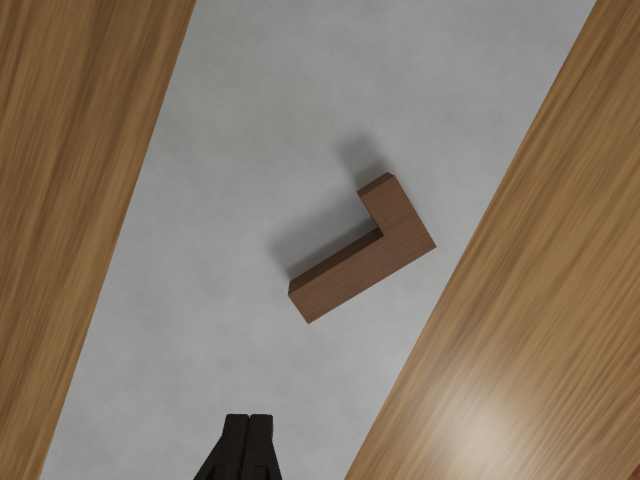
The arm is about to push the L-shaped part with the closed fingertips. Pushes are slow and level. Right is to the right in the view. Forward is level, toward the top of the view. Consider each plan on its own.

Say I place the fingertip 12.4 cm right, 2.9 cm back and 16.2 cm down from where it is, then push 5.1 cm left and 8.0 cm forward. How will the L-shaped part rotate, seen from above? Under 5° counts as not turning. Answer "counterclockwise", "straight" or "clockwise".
counterclockwise

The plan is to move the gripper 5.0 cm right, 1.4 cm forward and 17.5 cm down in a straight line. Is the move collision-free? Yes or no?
No

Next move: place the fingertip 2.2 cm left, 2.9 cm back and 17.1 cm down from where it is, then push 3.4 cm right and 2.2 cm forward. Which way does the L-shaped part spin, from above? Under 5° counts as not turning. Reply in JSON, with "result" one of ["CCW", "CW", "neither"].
{"result": "neither"}

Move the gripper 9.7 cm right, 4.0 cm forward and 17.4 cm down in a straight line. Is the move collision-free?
No

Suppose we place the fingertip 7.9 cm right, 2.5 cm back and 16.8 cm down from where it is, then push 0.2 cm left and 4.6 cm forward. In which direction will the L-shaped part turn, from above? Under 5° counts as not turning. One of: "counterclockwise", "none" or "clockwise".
counterclockwise
